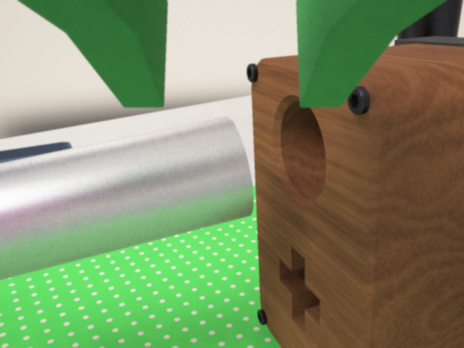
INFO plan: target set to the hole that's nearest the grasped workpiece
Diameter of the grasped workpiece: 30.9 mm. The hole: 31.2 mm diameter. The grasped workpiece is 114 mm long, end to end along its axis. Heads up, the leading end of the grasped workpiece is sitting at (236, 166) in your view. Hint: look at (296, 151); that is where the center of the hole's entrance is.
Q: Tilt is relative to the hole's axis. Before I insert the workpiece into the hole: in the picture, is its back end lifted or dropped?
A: Dropped
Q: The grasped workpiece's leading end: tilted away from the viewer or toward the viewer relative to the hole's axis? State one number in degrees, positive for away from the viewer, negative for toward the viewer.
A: -6
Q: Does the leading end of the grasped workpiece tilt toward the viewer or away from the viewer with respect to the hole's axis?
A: toward
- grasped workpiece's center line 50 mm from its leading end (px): (66, 206)
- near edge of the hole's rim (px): (320, 147)
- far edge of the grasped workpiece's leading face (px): (226, 167)
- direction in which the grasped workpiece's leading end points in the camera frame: [0.95, -0.22, 0.20]
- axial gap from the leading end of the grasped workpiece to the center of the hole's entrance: 20 mm
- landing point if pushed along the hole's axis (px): (296, 156)
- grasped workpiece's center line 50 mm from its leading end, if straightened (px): (62, 196)
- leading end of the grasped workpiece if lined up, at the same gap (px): (236, 161)
